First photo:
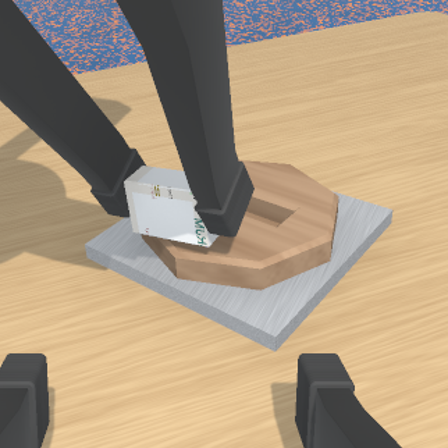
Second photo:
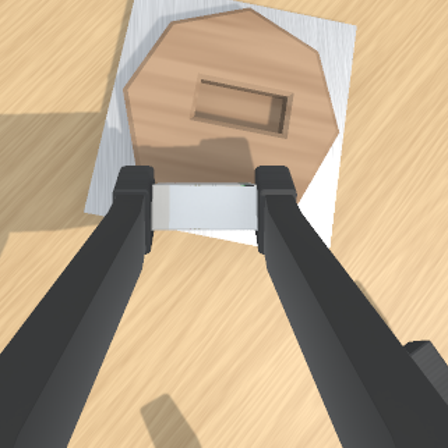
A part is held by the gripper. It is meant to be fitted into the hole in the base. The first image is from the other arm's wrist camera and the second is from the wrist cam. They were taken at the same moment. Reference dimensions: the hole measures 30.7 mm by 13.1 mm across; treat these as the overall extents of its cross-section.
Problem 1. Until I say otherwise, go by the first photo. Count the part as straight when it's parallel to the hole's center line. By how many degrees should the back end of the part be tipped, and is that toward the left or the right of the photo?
3°, toward the right.
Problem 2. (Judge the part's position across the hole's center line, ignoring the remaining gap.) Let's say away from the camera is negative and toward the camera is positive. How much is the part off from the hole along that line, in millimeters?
+21.8 mm
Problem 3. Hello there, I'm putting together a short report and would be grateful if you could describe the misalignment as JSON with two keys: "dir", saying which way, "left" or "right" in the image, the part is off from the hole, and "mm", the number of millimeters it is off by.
{"dir": "left", "mm": 25.9}
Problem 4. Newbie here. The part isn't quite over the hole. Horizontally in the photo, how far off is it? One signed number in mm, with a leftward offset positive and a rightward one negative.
+25.9 mm
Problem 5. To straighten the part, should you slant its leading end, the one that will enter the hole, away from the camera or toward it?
away
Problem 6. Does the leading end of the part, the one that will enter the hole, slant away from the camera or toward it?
toward
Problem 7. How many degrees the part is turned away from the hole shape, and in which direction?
11° counterclockwise
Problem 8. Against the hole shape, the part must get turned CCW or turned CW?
CW
